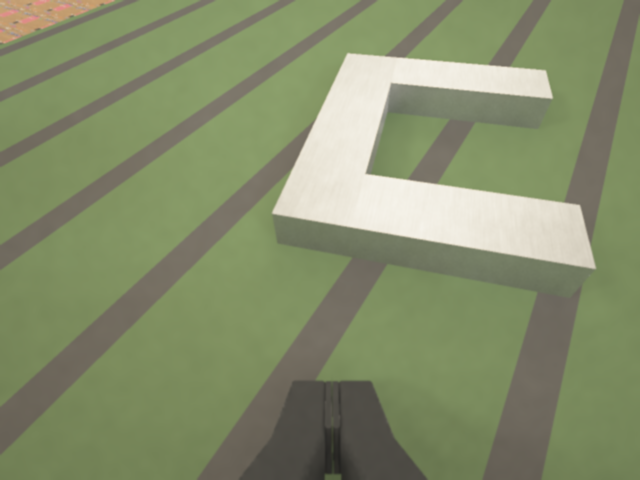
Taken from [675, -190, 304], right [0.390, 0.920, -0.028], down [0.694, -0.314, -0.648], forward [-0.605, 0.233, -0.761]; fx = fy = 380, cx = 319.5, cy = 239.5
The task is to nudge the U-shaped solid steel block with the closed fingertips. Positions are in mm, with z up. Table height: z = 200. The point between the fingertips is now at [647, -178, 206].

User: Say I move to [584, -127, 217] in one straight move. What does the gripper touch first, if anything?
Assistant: The U-shaped solid steel block
